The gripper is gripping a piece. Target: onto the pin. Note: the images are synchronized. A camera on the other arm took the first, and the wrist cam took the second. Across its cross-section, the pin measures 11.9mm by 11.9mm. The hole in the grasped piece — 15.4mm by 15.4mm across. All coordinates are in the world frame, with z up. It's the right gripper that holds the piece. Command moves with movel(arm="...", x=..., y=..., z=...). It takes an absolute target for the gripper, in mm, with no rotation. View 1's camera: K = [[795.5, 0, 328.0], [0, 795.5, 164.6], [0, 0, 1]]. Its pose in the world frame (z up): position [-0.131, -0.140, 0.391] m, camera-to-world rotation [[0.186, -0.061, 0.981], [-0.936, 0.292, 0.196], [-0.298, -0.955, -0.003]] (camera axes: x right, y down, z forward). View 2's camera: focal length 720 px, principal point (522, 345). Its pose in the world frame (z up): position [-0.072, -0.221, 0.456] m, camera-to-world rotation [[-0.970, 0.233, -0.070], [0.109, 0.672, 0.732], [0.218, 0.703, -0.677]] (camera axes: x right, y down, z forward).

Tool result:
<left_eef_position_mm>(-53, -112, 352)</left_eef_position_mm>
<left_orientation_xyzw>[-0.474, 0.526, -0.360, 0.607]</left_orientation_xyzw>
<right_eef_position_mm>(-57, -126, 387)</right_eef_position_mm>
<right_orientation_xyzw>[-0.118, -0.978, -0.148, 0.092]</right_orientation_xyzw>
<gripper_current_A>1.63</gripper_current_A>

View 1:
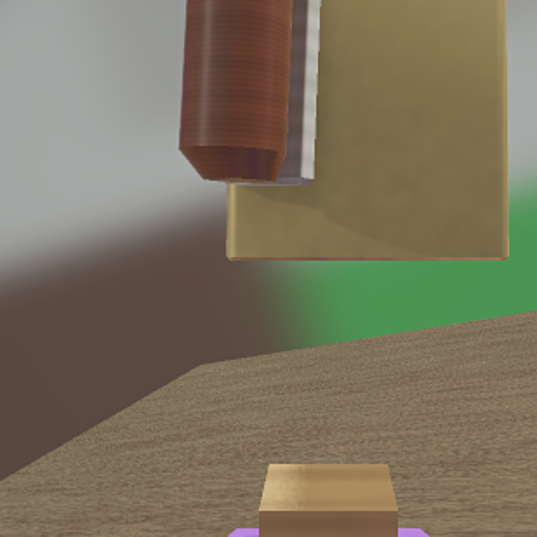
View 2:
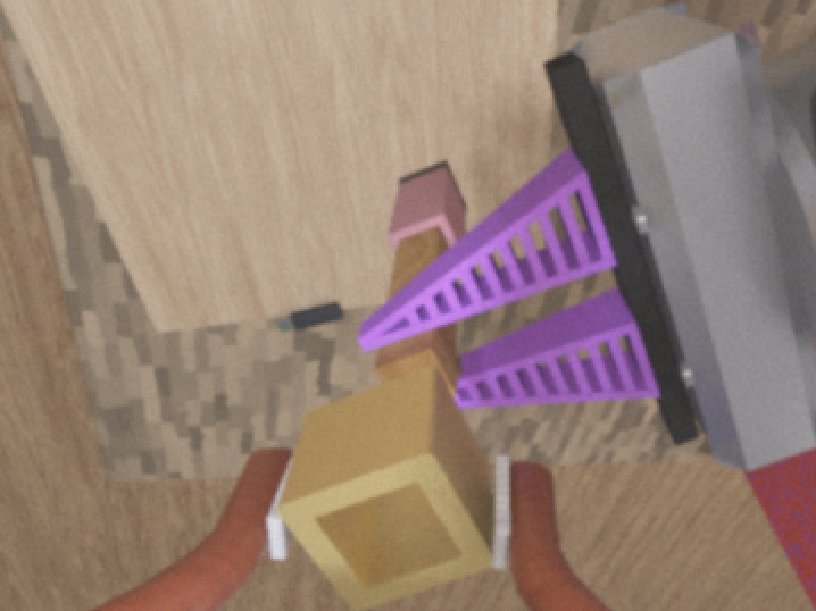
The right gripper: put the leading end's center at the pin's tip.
movel(arm="right", x=-60, y=-117, z=367)
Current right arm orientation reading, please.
[-0.118, -0.978, -0.148, 0.092]
